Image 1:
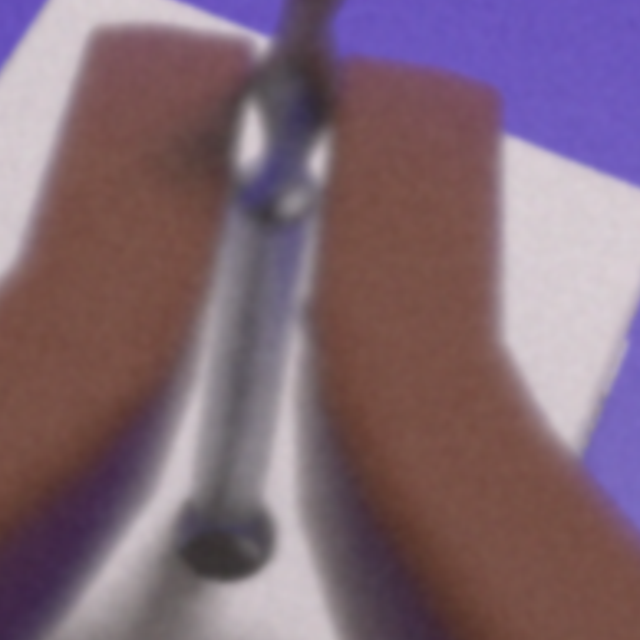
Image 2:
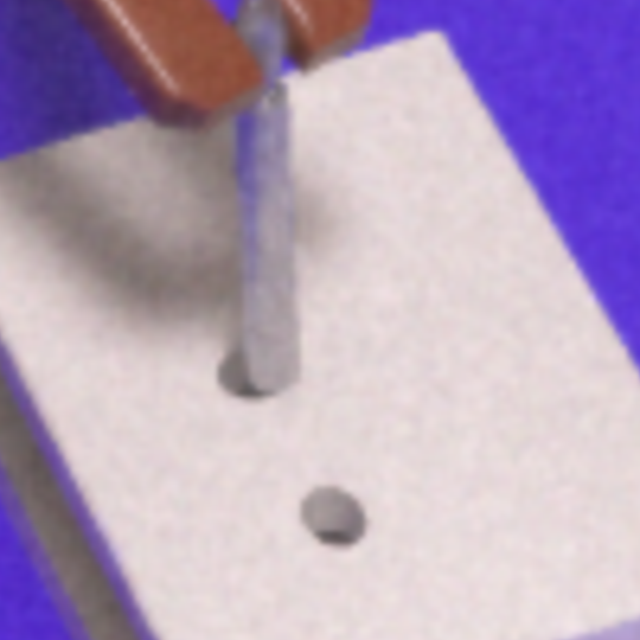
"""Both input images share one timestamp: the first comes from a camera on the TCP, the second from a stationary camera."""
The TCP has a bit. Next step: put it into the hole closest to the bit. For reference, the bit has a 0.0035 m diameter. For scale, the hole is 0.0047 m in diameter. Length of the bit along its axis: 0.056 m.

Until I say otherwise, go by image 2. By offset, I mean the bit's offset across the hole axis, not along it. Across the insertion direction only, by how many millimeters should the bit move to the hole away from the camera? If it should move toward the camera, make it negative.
+1 mm
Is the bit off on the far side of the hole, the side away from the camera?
No
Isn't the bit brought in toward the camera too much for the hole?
Yes
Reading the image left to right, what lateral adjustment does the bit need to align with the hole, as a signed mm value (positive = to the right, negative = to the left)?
-1 mm
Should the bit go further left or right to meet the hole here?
left
